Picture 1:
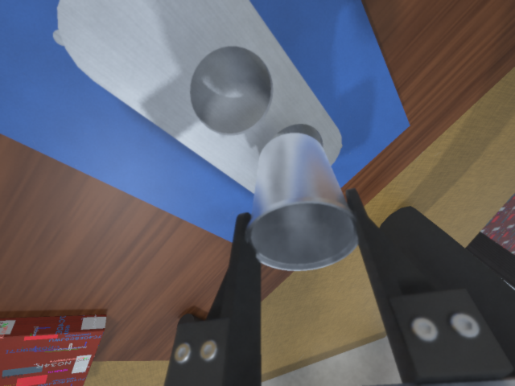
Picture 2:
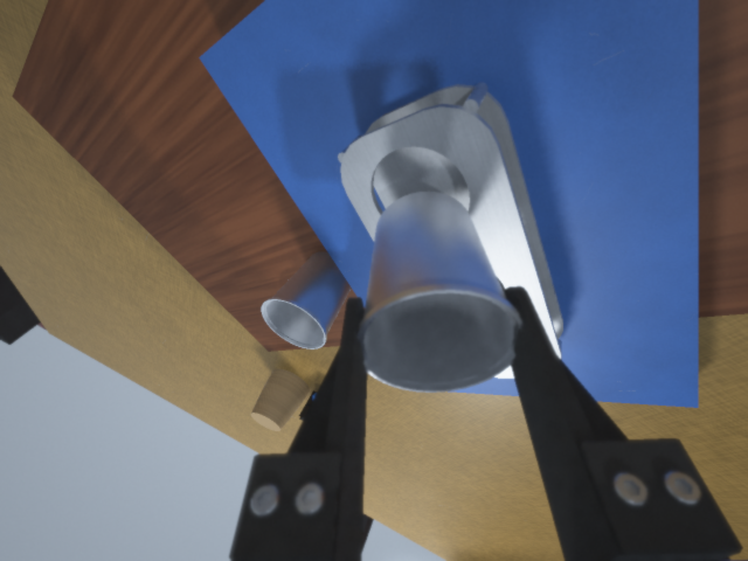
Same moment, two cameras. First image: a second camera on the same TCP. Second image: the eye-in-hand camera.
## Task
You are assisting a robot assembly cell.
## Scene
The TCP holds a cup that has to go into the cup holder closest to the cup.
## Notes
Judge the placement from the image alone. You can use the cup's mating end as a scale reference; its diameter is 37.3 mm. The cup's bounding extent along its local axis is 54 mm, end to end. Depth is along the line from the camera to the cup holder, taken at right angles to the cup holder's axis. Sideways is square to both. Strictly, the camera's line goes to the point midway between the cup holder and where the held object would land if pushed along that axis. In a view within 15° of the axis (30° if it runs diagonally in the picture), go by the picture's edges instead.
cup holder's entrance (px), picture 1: x=293, y=156
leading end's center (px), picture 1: x=291, y=162
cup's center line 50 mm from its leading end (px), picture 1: x=301, y=233
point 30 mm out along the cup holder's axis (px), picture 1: x=318, y=181
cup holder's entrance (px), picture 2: x=418, y=197
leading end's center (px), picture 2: x=423, y=234
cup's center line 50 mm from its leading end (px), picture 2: x=437, y=337
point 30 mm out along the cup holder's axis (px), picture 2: x=392, y=240
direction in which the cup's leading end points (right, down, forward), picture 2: [0.00, -0.70, 0.72]
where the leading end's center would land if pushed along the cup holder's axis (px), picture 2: x=433, y=214
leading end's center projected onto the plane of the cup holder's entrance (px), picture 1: x=281, y=151
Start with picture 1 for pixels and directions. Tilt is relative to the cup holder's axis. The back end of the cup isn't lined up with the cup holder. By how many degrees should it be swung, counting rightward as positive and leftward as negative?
+19.5°
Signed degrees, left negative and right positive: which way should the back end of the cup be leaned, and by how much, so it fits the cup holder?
+19.5°
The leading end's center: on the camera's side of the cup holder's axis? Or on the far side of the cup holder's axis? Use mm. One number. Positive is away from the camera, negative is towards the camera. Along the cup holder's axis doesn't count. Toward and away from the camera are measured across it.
-9
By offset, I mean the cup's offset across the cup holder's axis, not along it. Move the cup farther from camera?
Yes
